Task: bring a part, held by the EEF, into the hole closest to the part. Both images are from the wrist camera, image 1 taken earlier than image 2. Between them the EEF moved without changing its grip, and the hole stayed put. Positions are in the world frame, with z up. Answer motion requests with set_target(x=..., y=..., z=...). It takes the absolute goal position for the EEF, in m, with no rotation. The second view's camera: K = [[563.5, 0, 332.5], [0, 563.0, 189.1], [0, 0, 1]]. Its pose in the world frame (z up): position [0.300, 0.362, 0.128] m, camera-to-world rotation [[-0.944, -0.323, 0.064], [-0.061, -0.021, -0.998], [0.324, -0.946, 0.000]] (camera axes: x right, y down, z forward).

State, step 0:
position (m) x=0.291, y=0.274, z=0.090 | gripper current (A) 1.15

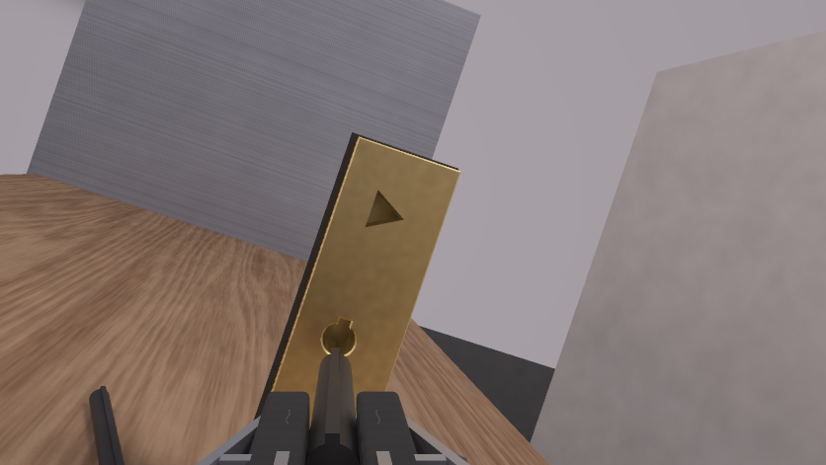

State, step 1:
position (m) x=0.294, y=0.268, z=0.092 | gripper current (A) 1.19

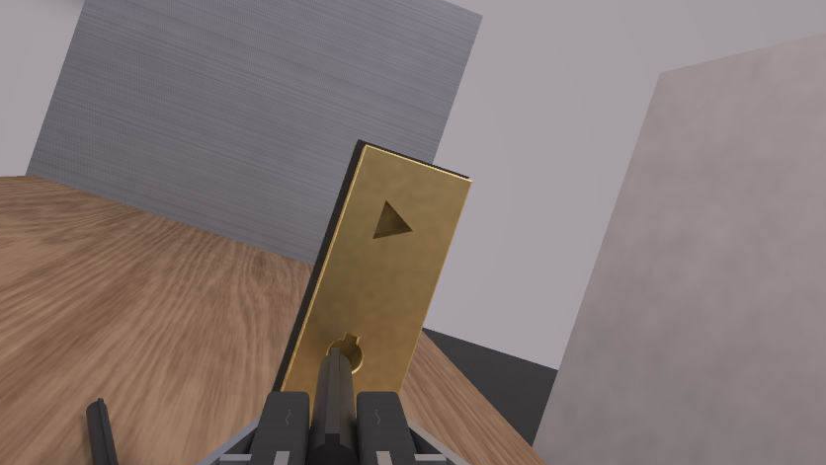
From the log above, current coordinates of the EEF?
x=0.294, y=0.268, z=0.092
